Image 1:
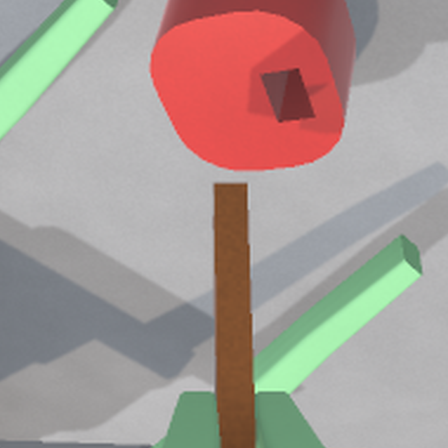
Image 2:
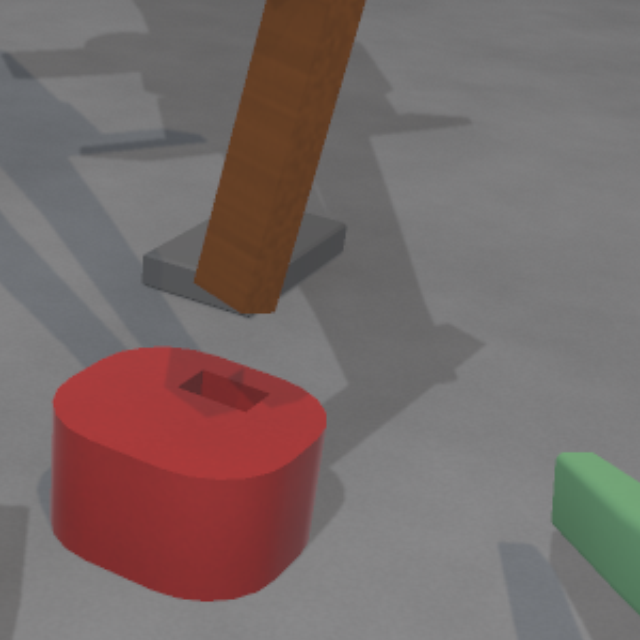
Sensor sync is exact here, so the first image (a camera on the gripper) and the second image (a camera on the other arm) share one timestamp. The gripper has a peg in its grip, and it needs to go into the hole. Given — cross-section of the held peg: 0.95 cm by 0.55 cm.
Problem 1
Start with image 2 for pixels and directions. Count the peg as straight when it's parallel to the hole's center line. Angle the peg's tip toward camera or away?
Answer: away
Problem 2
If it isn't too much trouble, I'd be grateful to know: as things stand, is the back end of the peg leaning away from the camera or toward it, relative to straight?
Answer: Away
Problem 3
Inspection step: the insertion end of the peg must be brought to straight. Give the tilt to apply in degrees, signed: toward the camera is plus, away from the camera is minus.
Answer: -6°
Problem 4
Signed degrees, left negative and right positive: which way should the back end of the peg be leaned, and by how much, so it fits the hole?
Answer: -9°
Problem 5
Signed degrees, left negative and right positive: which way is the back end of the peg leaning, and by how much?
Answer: +9°
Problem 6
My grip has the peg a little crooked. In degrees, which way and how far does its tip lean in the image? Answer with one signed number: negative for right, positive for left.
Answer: 9°
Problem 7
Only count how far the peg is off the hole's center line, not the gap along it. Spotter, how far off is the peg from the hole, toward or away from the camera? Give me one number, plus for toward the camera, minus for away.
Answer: +10.2 mm
